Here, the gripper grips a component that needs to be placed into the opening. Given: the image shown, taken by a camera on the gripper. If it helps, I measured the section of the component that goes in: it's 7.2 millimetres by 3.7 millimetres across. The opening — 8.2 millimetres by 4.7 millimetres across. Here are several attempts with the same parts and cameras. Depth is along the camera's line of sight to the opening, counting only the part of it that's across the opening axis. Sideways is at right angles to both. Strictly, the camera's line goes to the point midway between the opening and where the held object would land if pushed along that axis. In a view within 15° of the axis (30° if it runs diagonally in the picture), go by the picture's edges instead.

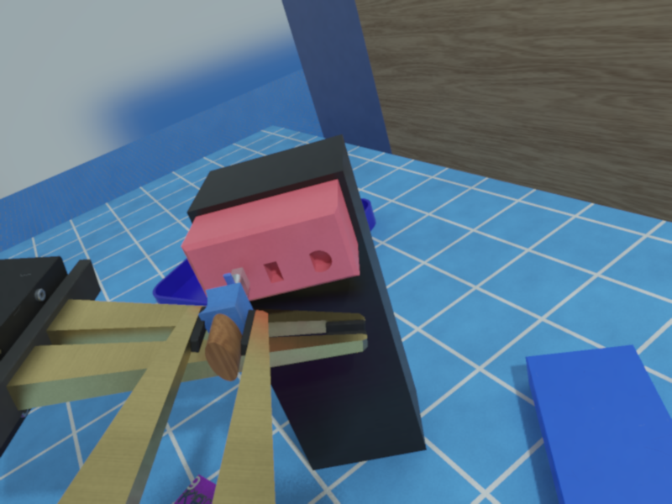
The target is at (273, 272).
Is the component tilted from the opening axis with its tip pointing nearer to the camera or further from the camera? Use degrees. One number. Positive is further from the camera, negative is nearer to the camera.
-4

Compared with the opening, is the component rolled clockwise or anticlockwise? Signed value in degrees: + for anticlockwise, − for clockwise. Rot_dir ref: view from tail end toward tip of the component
-2

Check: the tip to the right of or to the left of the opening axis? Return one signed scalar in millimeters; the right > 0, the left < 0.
-10.4

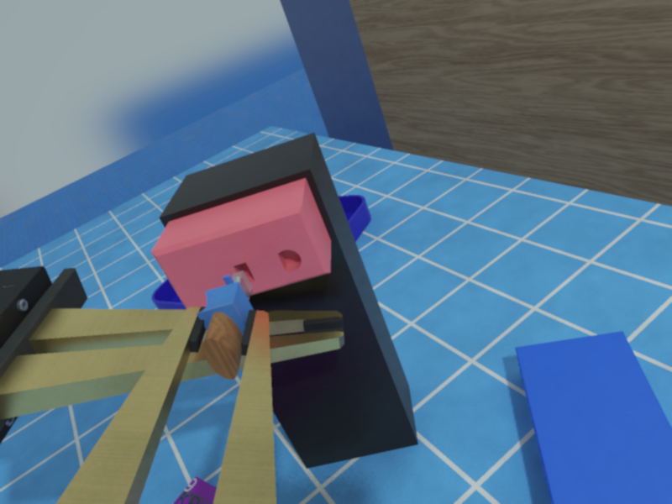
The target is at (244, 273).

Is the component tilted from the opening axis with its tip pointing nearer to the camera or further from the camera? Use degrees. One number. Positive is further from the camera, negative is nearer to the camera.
0

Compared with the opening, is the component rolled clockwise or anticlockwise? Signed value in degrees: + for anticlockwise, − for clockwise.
0

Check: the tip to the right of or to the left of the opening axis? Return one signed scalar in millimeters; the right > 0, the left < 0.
0.0

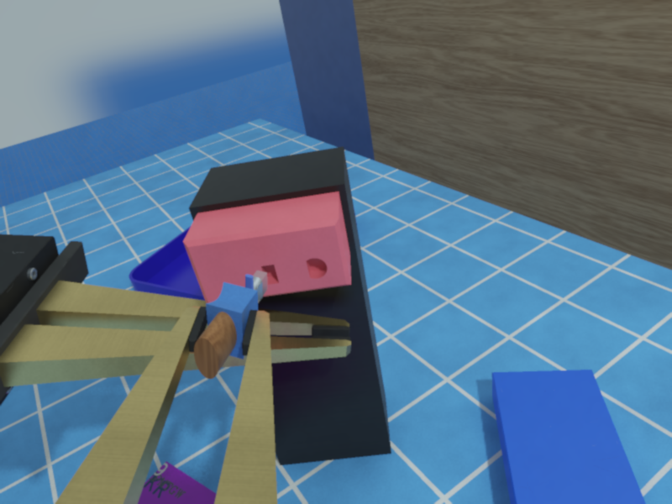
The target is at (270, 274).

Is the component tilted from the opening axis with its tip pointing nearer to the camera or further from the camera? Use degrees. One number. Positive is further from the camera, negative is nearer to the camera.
-6

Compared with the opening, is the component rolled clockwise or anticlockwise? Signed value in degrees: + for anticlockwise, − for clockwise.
-14

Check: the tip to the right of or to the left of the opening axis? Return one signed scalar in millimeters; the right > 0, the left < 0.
-2.3

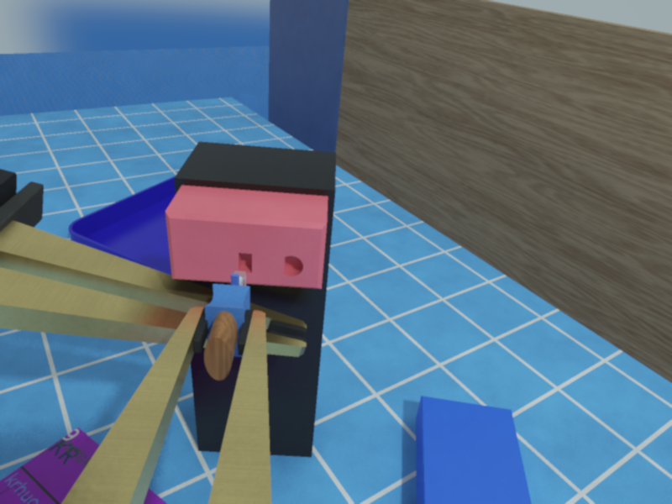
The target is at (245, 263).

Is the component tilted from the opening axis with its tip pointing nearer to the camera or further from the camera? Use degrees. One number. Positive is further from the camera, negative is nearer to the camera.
0

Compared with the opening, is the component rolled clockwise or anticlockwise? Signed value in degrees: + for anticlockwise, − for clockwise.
0

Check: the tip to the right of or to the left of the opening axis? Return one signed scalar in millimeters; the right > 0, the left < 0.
0.0

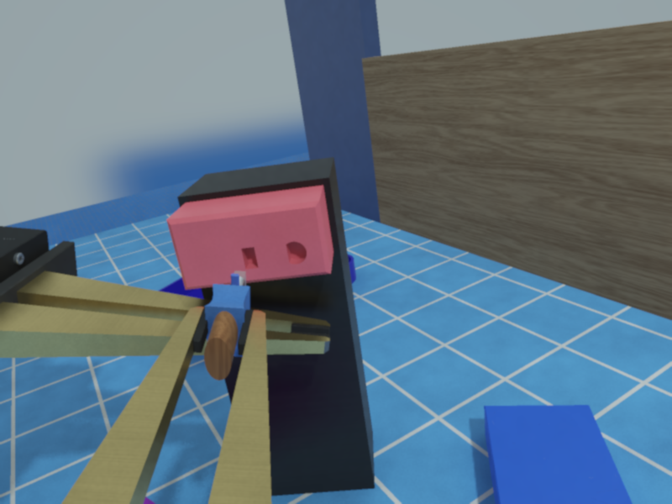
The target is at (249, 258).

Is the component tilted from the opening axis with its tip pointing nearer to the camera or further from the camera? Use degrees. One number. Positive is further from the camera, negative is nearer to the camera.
-8

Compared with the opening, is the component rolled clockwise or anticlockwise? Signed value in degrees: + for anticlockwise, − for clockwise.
-13
